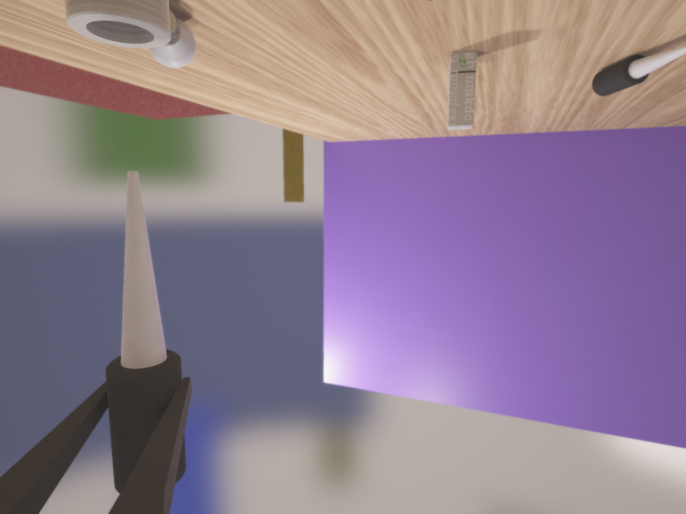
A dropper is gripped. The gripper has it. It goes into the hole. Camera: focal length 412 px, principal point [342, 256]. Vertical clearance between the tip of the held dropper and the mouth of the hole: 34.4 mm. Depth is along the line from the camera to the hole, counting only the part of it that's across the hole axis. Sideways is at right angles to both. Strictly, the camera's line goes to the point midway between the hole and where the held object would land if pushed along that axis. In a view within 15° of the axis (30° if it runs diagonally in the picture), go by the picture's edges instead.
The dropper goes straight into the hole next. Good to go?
Yes. It's lined up and straight, so push it straight in.
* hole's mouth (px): [121, 32]
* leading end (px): [132, 171]
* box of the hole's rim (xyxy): [85, 20, 154, 43]
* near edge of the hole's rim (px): [120, 21]
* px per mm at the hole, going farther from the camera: 1.4
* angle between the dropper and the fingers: 75°
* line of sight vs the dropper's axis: 88°
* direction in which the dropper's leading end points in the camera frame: [0.01, -0.99, -0.15]
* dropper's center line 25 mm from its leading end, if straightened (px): [139, 263]
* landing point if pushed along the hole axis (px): [123, 34]
